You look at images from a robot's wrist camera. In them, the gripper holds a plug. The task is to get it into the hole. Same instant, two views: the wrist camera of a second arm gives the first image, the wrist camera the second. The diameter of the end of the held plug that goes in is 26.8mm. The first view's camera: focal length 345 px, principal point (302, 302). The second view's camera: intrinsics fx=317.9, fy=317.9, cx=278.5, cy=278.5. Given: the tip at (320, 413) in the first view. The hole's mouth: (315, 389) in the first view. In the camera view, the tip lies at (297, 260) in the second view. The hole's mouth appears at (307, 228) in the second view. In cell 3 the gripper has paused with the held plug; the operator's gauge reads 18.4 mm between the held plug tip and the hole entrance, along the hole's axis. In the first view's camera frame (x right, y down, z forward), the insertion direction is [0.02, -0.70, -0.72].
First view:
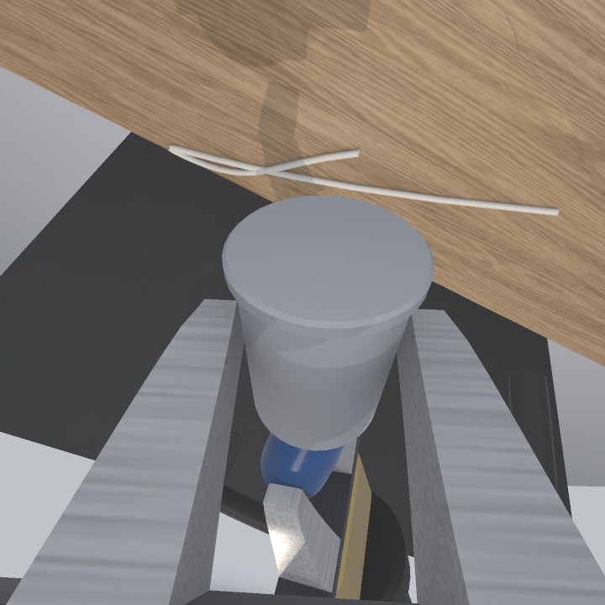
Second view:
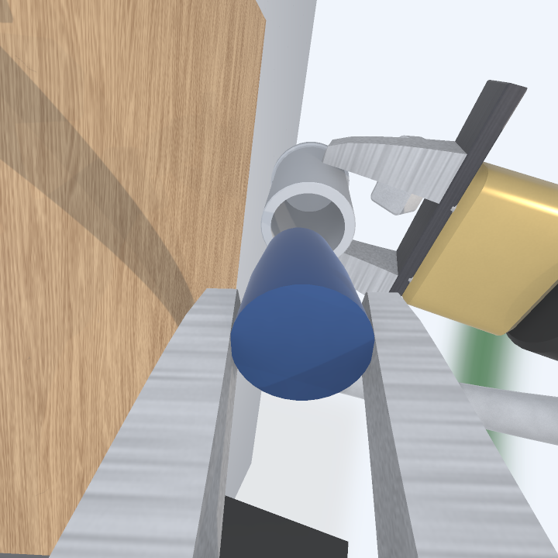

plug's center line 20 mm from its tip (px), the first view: (307, 438)
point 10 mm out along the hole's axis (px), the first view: (313, 406)
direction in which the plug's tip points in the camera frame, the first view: [0.20, -0.69, -0.70]
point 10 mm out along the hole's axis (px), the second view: (306, 242)
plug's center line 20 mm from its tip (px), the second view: (299, 289)
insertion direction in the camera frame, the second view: [0.09, -0.59, 0.80]
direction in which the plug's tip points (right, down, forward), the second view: [0.04, -0.44, 0.90]
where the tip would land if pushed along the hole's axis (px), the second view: (300, 233)
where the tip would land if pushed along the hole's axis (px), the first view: (323, 383)
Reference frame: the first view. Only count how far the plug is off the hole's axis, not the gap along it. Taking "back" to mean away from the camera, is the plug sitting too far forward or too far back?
too far back
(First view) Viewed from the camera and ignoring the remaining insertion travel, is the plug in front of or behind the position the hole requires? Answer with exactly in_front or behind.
behind
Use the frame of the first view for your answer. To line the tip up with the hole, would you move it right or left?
left
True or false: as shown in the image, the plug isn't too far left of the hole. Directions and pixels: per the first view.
True
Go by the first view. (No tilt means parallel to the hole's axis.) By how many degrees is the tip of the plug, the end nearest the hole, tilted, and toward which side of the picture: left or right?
10° to the right
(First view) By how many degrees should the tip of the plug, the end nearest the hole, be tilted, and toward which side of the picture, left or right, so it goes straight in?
10° to the left
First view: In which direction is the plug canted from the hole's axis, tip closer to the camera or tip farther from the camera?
farther
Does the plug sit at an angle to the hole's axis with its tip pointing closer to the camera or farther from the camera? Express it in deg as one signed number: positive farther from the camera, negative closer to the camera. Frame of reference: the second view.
+10
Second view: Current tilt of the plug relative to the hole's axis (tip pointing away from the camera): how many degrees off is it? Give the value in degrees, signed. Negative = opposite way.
+10
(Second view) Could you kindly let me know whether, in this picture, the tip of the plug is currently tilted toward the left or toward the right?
The tip is tilted toward the left.
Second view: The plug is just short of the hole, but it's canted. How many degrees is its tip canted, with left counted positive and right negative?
+3°
